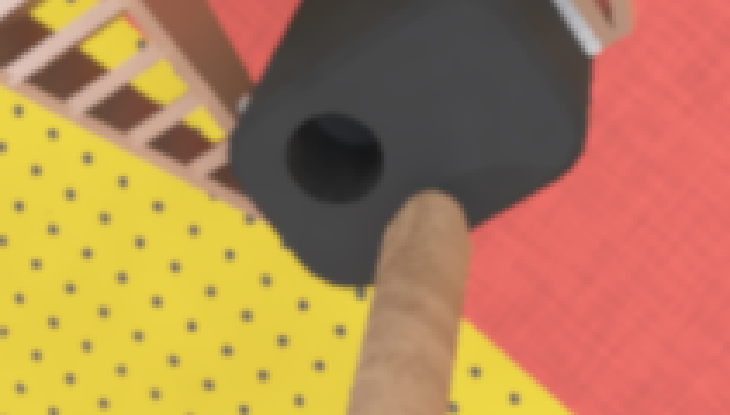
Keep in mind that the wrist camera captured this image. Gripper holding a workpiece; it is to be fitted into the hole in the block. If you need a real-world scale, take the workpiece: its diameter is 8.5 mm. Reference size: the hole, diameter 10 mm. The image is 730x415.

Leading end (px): (433, 216)
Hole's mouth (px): (334, 159)
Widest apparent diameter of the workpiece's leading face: 60 px
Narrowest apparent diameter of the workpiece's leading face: 49 px
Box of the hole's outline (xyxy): [285, 112, 384, 204]
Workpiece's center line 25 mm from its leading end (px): (403, 377)
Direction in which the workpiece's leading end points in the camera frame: [0.14, -0.59, 0.80]
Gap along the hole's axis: 3.5 mm
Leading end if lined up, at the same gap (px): (329, 173)
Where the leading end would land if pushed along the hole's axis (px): (436, 201)

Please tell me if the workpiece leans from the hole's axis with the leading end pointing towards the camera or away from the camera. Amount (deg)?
Towards, 8°

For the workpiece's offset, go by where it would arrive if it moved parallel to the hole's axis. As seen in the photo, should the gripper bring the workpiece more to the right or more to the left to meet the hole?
It should bring it more to the left.

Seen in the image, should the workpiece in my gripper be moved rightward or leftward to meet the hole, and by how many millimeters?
Leftward, 11.0 mm

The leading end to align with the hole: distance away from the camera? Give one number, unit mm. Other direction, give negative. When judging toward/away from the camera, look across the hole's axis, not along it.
-1.1

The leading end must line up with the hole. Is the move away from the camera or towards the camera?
Towards
